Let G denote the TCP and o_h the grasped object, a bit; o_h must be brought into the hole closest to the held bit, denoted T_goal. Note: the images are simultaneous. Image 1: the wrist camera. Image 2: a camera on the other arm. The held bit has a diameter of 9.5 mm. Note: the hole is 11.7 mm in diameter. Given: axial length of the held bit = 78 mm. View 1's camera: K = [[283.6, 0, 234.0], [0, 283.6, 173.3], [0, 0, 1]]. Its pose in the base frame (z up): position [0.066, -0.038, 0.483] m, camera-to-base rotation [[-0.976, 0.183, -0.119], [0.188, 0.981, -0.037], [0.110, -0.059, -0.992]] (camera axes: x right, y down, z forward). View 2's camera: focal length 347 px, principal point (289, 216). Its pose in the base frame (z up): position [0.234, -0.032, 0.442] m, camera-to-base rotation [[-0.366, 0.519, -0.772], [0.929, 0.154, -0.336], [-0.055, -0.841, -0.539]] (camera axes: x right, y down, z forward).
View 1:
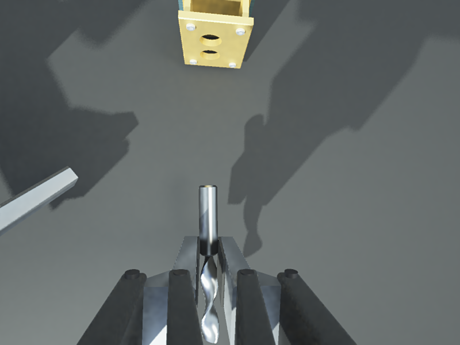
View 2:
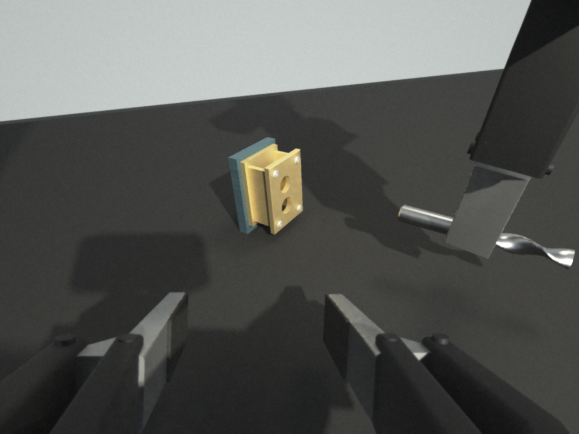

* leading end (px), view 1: (207, 185)
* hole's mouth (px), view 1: (210, 40)
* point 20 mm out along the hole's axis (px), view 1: (209, 77)
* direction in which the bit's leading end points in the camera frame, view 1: [-0.02, -1.00, 0.01]
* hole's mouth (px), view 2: (285, 184)
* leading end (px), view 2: (400, 212)
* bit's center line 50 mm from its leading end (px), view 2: (502, 240)
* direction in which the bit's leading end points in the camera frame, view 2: [-0.86, -0.28, 0.44]
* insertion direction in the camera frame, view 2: [-0.83, -0.27, 0.50]
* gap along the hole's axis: 76 mm
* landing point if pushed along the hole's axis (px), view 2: (286, 182)
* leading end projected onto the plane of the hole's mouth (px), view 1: (213, 40)

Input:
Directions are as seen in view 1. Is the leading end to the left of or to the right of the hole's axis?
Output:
right

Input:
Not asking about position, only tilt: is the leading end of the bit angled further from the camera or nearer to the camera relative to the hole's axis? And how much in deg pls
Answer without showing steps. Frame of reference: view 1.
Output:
nearer, 3 degrees

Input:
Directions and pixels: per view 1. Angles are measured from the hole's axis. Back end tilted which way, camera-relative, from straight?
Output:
Away from the camera.

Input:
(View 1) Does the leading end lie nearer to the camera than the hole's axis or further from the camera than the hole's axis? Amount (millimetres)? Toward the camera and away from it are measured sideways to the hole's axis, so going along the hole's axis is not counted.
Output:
nearer, 1 mm

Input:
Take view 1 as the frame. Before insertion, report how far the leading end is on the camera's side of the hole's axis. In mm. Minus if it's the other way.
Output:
1

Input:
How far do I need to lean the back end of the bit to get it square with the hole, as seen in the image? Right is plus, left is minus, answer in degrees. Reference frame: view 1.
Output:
-3°

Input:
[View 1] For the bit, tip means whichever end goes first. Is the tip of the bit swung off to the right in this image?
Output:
No.
